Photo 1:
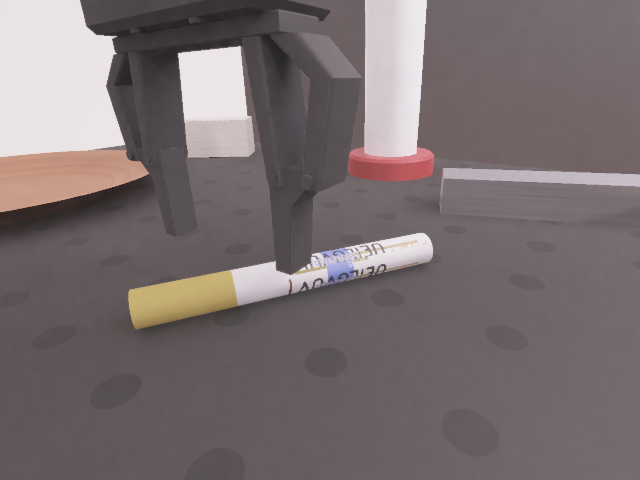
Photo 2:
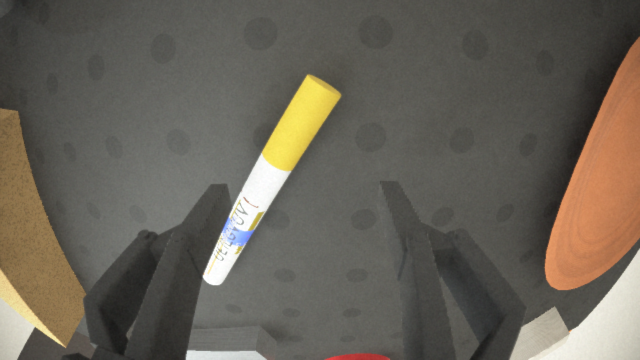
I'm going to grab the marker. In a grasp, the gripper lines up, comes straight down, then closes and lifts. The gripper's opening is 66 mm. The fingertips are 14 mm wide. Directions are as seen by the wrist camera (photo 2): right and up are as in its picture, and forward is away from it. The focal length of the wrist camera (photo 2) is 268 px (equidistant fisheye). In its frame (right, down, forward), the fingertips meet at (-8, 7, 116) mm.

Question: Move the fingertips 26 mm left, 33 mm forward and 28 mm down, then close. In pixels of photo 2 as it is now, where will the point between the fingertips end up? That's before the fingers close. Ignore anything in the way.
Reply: (261, 241)

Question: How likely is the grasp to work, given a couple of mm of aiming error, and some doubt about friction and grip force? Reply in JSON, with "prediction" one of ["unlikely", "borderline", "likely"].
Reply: {"prediction": "borderline"}
